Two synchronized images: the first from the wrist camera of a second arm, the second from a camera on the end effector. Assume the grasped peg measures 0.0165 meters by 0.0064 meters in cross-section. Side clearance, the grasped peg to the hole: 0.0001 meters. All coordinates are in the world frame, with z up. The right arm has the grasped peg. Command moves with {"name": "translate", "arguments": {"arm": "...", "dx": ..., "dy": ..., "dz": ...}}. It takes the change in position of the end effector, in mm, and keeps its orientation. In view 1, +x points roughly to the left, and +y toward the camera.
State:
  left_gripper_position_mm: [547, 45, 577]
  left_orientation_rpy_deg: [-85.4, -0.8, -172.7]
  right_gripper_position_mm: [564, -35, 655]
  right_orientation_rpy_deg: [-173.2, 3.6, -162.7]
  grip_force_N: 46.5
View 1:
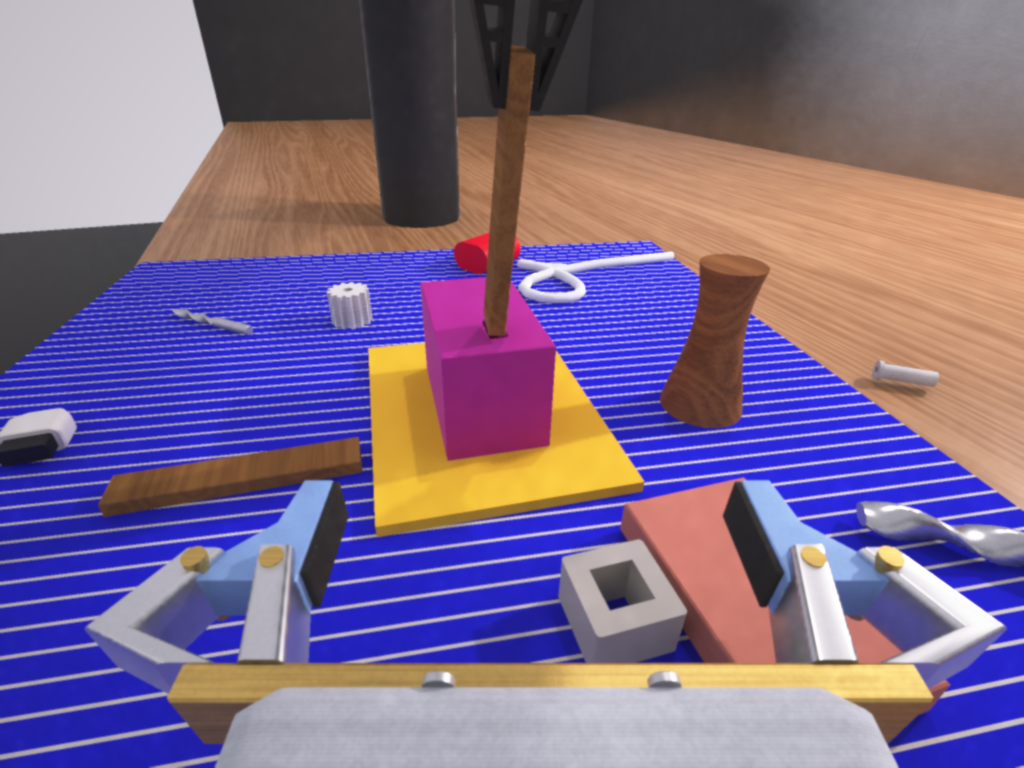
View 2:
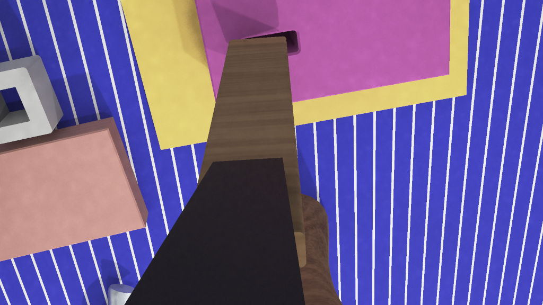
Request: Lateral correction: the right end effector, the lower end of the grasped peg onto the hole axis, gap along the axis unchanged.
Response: {"name": "translate", "arguments": {"arm": "right", "dx": 1, "dy": -4, "dz": 0}}

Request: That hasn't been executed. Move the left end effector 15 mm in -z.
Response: {"name": "translate", "arguments": {"arm": "left", "dx": 0, "dy": 0, "dz": -15}}

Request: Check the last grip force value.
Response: 46.5 N
